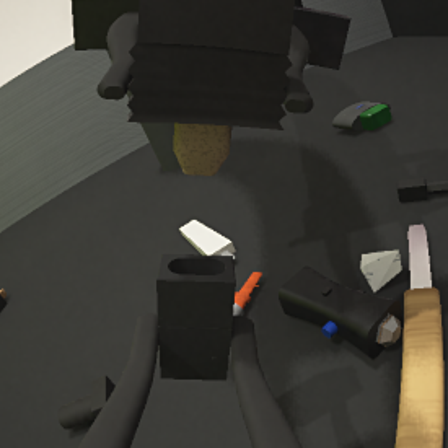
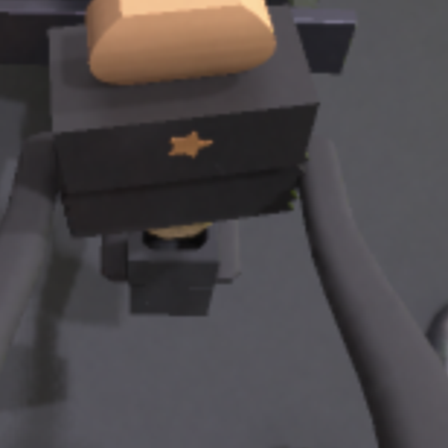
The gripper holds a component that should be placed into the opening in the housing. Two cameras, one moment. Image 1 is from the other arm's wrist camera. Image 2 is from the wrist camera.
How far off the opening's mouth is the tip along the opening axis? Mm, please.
22 mm
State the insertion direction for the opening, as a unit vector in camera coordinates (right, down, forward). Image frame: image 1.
[-0.03, 0.84, 0.55]
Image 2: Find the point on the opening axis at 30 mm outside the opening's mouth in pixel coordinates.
(180, 159)
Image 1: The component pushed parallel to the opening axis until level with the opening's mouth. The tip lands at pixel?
(197, 249)
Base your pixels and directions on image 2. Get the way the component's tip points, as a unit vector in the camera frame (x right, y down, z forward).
[-0.04, 0.60, 0.80]
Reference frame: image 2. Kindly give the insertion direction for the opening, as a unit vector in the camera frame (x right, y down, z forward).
[-0.08, 0.61, 0.79]
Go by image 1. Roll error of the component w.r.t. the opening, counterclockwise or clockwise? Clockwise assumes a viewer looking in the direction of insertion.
counterclockwise
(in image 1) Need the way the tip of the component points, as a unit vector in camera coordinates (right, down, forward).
[-0.07, 0.84, 0.54]
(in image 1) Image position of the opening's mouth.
(196, 266)
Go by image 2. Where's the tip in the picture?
(178, 225)
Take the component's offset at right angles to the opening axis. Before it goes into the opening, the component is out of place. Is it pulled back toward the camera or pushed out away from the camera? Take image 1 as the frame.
Pushed out
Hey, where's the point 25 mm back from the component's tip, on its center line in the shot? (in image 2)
(178, 154)
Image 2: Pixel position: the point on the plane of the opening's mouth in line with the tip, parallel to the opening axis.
(173, 272)
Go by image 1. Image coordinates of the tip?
(199, 172)
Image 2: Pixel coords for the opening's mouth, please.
(173, 232)
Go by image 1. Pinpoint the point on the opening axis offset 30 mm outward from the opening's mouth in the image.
(200, 152)
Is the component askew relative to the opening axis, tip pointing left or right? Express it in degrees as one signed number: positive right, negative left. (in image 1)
-2
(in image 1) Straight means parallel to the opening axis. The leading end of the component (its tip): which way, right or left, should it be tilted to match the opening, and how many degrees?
Right, 2°
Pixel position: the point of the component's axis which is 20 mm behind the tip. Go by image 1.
(205, 95)
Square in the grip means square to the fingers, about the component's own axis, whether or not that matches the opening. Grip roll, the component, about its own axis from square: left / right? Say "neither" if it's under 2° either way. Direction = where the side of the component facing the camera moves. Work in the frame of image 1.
right
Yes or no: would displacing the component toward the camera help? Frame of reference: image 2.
No
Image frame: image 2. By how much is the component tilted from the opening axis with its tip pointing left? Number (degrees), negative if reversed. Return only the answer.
-2
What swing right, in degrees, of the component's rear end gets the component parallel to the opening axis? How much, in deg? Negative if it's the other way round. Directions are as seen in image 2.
+2
